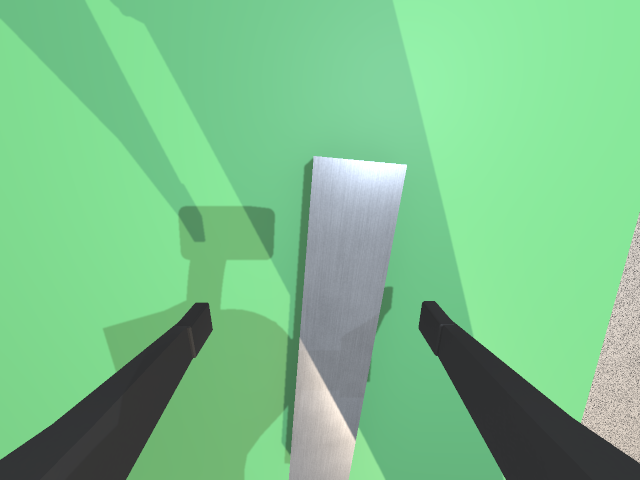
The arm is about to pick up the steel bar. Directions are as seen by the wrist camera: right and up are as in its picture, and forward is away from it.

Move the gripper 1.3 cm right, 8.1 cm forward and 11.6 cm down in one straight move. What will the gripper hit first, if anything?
The table

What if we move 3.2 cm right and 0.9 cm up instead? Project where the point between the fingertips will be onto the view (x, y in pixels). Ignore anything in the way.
(395, 292)
